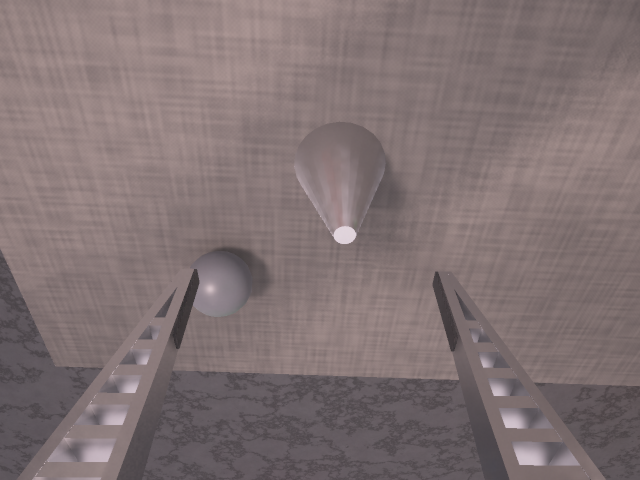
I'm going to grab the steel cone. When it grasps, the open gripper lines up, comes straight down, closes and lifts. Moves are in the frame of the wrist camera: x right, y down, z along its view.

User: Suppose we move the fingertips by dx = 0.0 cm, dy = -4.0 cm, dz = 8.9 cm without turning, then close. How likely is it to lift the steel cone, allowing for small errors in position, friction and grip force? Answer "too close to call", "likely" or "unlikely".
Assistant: likely

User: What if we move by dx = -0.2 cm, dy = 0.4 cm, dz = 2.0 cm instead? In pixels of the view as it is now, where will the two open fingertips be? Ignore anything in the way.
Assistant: [207, 281] and [415, 283]

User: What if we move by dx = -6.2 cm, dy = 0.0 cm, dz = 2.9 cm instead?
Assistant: [59, 269] and [257, 271]

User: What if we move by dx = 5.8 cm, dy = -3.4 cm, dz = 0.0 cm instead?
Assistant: [377, 170] and [611, 173]

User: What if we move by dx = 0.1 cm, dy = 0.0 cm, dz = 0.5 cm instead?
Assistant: [204, 274] and [432, 276]
